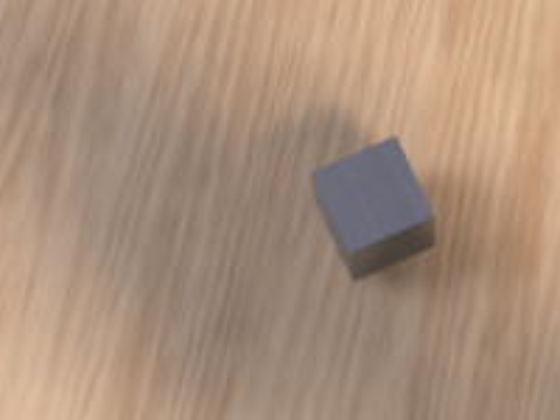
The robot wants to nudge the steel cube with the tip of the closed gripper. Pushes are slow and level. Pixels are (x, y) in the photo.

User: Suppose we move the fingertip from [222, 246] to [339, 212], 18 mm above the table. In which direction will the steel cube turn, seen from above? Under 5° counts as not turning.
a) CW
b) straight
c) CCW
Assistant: b
